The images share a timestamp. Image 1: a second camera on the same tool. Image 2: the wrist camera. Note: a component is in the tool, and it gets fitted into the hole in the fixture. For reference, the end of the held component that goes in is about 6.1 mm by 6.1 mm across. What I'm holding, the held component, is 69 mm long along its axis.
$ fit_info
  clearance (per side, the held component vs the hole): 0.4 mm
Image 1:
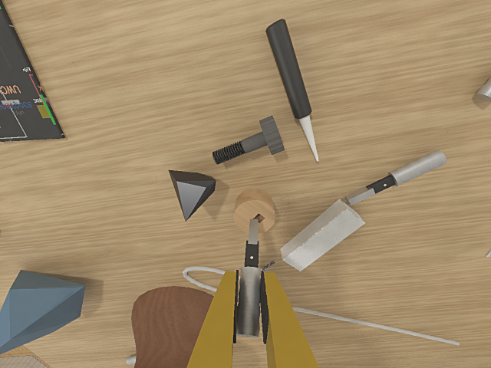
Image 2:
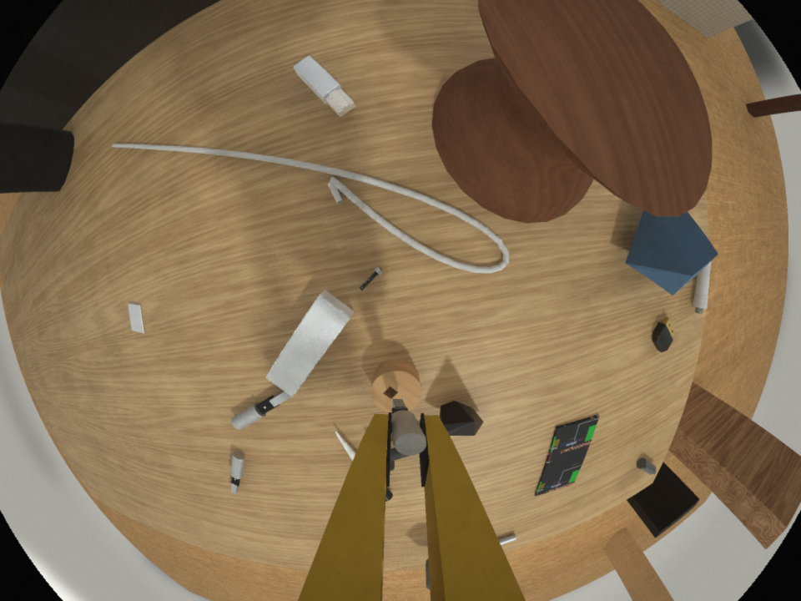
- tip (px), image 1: (253, 221)
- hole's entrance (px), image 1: (259, 218)
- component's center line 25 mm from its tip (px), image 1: (251, 253)
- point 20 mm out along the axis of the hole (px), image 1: (260, 235)
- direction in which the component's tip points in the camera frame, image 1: [0.08, -0.74, 0.67]
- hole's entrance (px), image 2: (390, 392)
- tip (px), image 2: (397, 403)
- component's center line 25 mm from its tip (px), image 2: (401, 414)
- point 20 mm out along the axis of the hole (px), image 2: (390, 410)
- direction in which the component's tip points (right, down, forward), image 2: [-0.08, 0.13, 0.99]
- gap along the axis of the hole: 7.8 mm
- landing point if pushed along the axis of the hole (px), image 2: (397, 397)
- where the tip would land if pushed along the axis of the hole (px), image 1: (253, 214)

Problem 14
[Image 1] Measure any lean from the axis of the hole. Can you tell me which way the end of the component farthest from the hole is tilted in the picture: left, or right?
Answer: Left

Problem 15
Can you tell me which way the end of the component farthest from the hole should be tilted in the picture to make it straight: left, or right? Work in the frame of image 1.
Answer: Right

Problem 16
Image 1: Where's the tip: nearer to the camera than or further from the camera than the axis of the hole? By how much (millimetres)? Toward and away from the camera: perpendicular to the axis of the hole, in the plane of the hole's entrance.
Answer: 3.5 mm nearer

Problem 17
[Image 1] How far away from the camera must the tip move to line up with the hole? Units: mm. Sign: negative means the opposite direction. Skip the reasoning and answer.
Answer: +3.5

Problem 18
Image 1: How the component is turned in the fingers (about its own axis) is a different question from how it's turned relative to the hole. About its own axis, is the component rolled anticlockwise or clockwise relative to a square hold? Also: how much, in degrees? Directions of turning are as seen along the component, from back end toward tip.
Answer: Hard to tell from this view: somewhere between 16.0° clockwise and 13.0° anticlockwise. I'd look again from closer, or from another side.

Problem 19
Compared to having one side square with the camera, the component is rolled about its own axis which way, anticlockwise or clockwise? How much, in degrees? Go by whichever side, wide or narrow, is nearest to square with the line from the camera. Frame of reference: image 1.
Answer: Can't tell exactly from this view: probably between 31.0° clockwise and 6.0° anticlockwise. I'd look again from closer, or from another side.

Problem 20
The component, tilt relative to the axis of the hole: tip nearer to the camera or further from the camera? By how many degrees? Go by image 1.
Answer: 20.0° nearer

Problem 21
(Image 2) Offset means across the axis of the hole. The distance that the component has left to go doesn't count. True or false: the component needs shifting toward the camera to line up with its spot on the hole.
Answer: True

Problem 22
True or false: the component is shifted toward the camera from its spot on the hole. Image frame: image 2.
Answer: False

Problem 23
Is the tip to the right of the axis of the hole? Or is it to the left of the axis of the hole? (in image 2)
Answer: right

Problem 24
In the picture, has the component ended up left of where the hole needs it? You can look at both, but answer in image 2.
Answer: No
